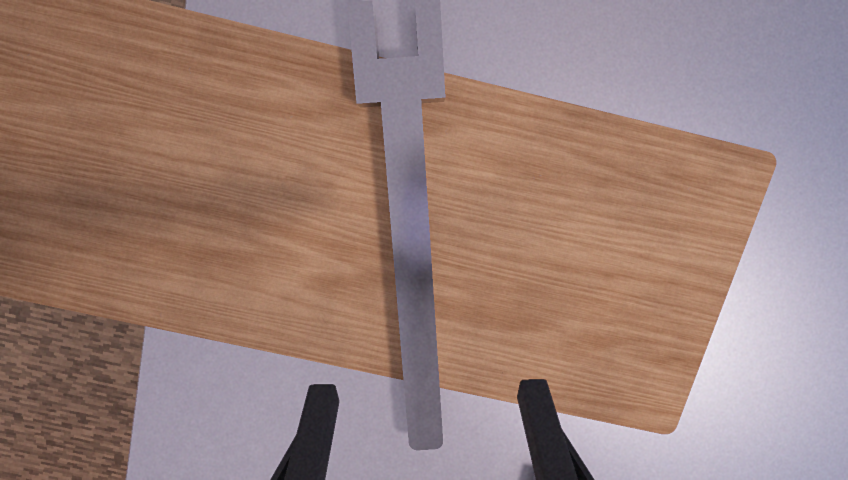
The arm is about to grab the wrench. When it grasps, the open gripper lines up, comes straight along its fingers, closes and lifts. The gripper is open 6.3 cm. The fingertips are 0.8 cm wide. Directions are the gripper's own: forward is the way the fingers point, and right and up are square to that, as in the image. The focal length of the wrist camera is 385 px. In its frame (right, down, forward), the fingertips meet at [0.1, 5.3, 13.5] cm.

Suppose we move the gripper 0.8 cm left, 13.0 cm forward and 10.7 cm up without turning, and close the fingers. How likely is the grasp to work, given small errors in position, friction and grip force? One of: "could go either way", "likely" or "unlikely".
unlikely
